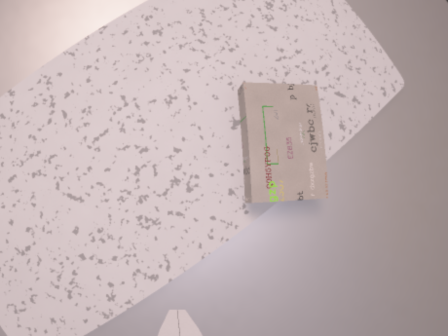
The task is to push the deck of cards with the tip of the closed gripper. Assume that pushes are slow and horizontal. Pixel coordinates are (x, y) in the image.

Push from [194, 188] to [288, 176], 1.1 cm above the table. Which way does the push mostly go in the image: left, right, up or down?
right

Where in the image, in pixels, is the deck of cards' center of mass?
[283, 142]

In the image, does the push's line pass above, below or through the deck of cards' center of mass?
Below it

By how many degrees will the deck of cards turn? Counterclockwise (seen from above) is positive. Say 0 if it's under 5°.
31
